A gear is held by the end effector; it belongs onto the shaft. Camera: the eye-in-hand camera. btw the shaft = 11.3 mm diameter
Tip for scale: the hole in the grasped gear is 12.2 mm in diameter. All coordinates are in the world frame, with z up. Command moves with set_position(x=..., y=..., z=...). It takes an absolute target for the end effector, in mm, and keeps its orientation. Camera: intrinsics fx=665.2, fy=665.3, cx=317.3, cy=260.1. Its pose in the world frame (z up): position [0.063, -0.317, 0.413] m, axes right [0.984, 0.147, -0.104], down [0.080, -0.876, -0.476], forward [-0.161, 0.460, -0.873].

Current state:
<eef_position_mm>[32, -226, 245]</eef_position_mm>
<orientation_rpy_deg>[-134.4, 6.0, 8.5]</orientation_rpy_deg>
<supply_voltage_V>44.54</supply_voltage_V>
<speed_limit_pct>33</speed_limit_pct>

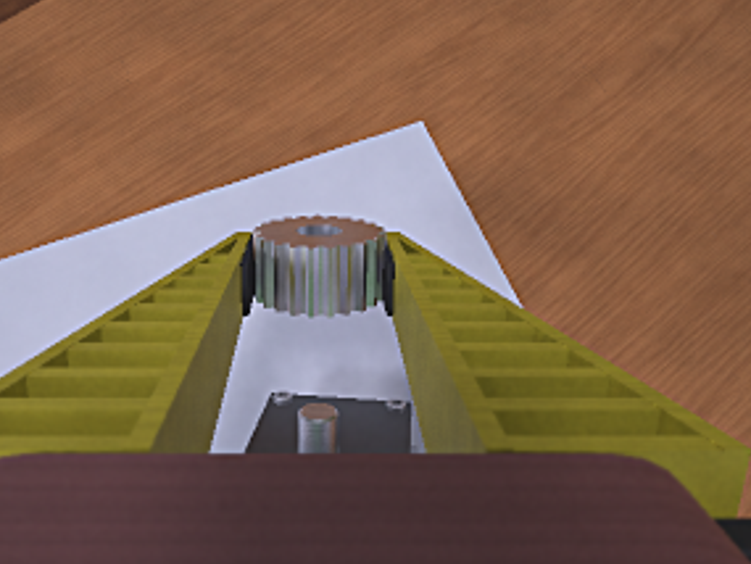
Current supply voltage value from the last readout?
44.54 V
